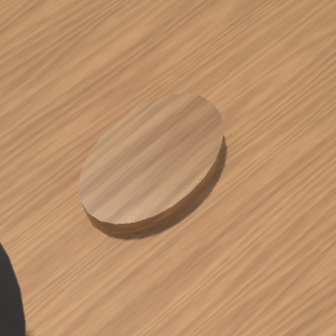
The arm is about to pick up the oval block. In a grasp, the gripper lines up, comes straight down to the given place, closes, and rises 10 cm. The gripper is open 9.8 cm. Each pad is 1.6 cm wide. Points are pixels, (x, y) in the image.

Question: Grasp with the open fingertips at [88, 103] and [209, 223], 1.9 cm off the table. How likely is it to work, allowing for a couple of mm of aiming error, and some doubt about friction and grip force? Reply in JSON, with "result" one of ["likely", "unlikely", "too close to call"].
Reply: {"result": "too close to call"}
